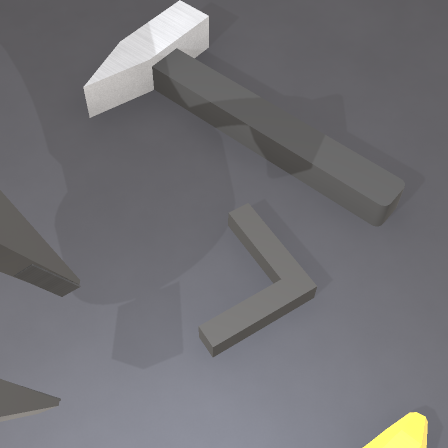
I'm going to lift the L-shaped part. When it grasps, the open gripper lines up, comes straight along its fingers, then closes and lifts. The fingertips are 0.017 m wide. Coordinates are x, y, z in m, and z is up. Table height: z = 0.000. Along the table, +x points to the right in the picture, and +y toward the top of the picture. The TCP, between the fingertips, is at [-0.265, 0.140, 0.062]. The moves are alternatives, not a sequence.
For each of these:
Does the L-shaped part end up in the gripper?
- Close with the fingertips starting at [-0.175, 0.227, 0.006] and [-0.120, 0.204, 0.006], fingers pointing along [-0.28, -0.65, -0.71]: No.
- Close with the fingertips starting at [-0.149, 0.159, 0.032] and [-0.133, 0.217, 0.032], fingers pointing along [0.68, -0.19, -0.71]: No.
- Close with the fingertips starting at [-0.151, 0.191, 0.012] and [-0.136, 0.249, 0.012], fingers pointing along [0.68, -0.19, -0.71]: No.
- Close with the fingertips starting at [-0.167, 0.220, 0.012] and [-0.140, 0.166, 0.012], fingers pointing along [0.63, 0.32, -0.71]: Yes.
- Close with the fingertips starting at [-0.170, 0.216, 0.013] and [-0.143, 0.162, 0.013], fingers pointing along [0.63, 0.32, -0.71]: Yes.
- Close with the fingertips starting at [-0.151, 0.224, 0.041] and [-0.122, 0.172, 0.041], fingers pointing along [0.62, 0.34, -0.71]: No.
